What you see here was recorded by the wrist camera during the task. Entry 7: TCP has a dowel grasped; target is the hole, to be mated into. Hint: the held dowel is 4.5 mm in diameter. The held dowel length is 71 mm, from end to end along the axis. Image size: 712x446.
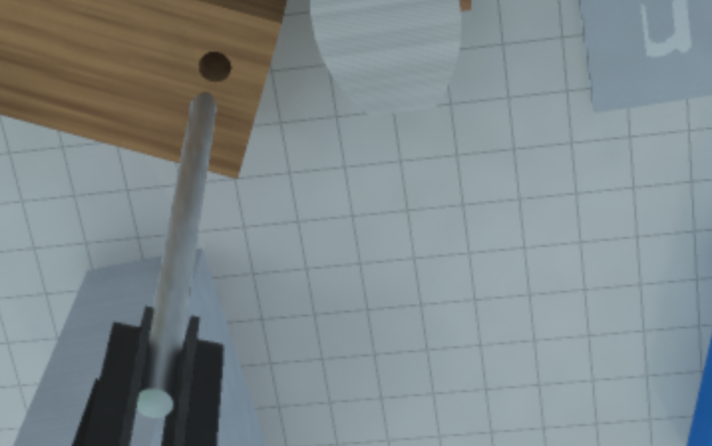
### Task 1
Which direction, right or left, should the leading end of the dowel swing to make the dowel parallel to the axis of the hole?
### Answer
right

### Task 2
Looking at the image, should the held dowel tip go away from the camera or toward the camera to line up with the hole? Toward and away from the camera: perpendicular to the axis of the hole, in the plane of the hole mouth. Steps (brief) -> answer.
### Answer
Leading end at (205, 97), hole at (214, 66)
Gap along the axis ≈ 2.2 mm
Pushed straight in, it lands at (207, 92)
Its miss has a component of 26.6 px away from the camera
Scale that way ≈ 5.19 px/mm
Offset = 26.6 / 5.19 = 5.1 mm
Answer: toward

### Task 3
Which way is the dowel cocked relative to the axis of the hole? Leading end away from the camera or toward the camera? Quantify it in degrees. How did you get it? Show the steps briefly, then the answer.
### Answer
If it were straight, the dowel would be seen about 26° from end-on
It's seen about 31° from end-on
Its back end leans 31 - 26 = 5° away from the camera, so its leading end points toward the camera
Answer: toward, 5 deg
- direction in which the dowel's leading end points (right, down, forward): [0.01, -0.41, 0.91]
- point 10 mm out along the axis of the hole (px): (206, 90)
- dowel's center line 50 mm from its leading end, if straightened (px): (151, 256)
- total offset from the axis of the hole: 5.1 mm
